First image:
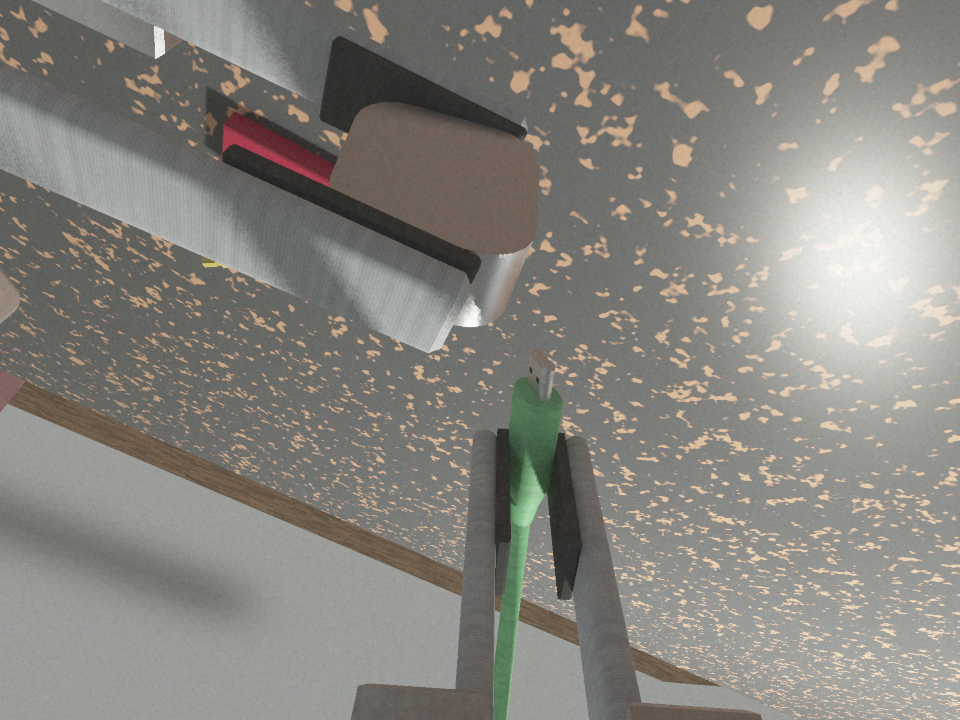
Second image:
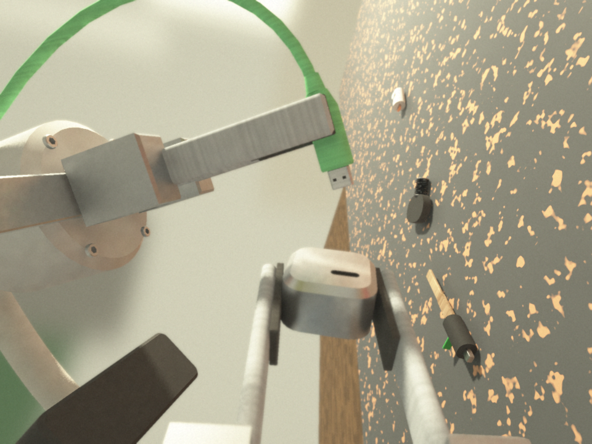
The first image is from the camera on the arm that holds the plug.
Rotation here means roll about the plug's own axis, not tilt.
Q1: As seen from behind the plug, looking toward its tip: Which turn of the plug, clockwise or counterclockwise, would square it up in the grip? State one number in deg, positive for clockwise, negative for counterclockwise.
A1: -17.7
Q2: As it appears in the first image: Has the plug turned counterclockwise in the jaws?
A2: yes
